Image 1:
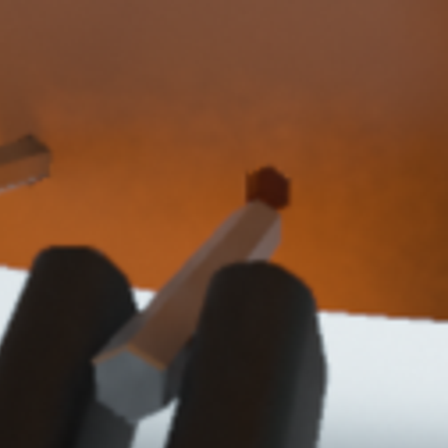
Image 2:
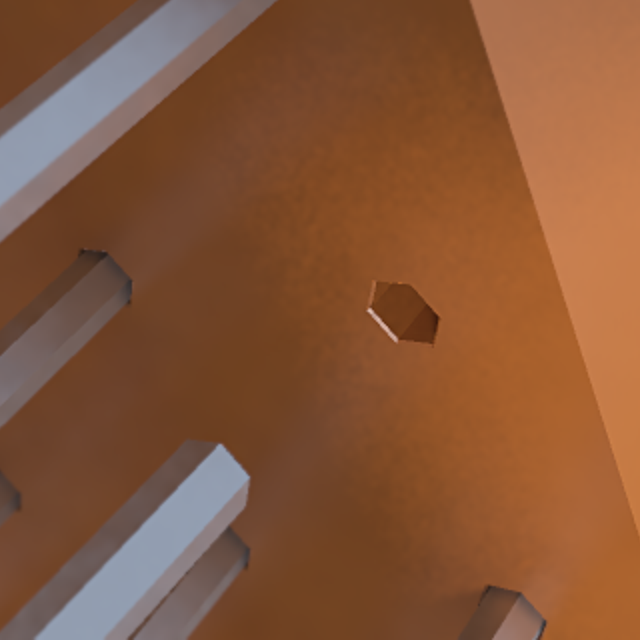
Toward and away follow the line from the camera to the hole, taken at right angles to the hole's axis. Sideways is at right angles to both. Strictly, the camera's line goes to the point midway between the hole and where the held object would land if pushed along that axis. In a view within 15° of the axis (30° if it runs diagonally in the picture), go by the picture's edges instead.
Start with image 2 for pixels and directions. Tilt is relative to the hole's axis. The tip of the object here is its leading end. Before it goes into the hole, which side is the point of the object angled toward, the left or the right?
It's angled toward the right.
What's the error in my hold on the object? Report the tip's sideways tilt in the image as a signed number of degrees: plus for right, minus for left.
2°
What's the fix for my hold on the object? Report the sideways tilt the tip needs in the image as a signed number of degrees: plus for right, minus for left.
-2°
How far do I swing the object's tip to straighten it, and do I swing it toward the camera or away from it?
3°, toward the camera
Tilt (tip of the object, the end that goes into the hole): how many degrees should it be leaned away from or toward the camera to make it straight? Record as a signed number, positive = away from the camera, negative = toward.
-3°
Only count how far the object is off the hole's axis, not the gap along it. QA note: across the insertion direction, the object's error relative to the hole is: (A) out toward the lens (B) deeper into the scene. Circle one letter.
A
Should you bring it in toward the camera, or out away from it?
Out away from it
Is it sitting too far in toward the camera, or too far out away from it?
Too far in toward the camera
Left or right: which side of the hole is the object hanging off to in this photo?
left
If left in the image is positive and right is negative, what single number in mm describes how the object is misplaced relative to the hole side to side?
+2.0 mm
